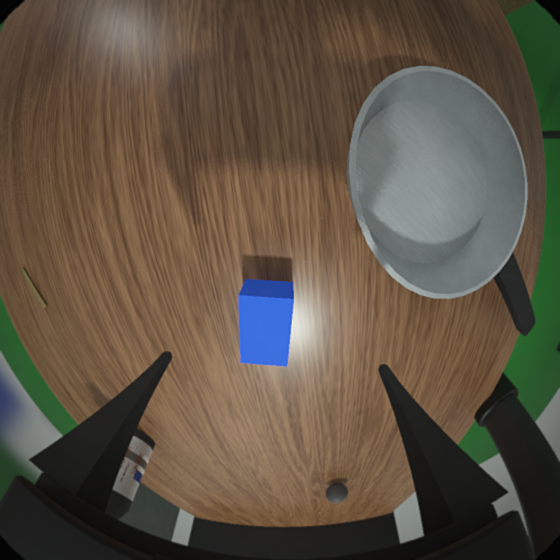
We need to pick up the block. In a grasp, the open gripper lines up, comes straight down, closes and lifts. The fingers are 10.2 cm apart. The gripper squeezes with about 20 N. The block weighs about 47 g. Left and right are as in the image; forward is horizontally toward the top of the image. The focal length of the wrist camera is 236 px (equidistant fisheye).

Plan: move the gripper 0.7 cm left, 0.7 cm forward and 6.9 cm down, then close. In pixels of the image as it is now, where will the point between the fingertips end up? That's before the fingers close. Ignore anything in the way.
(269, 290)

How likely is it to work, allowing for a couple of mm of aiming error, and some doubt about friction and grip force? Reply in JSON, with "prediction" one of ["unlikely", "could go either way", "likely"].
{"prediction": "likely"}

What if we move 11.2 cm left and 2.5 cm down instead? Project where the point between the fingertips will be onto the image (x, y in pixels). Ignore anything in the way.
(112, 322)
